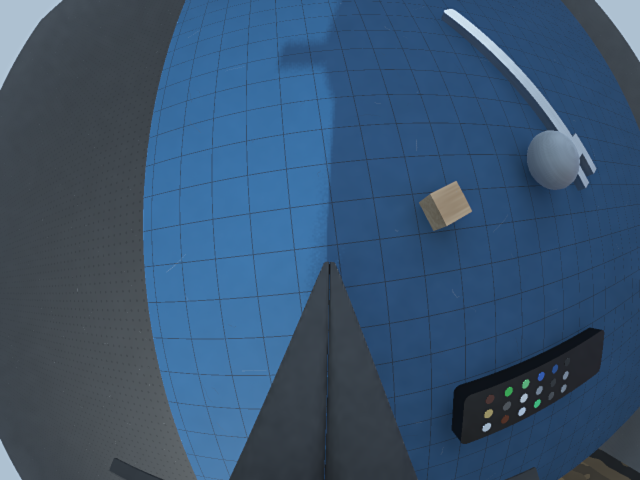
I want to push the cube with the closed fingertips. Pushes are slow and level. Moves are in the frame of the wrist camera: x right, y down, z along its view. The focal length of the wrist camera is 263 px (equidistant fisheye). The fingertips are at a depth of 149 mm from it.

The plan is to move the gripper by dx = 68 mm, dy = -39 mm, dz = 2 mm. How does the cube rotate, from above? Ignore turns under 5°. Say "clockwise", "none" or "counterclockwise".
clockwise
